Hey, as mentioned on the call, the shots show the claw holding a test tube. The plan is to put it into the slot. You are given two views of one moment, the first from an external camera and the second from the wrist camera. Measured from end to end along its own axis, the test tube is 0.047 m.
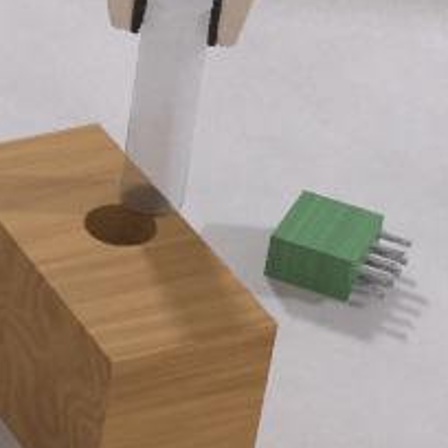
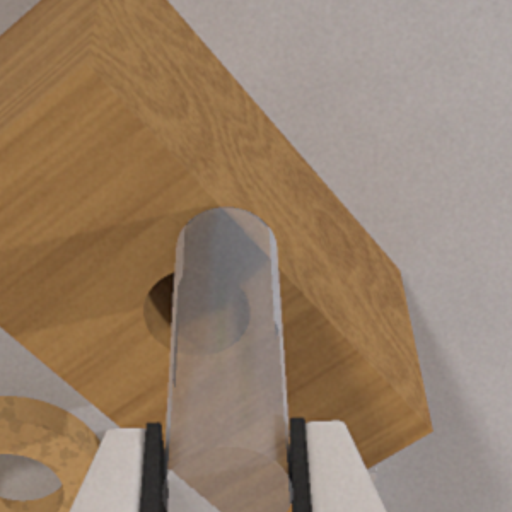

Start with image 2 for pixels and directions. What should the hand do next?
Shift the test tube 3.9 mm to the left and 11.0 mm away from the viewer. Then guide it straight in.
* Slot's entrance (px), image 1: [120, 225]
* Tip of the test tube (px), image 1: [151, 199]
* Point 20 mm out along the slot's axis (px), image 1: [131, 141]
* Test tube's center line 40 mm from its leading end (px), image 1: [175, 30]
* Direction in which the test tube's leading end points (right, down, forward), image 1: [-0.03, 0.78, 0.63]
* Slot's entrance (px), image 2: [196, 313]
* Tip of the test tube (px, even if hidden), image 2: [226, 247]
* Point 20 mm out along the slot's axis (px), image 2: [194, 405]
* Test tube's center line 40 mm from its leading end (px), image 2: [227, 447]
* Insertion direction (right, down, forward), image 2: [-0.04, -0.65, 0.75]
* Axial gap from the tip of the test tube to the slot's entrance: 0.1 mm
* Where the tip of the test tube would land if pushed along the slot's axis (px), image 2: [226, 246]
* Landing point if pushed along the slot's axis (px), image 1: [151, 200]
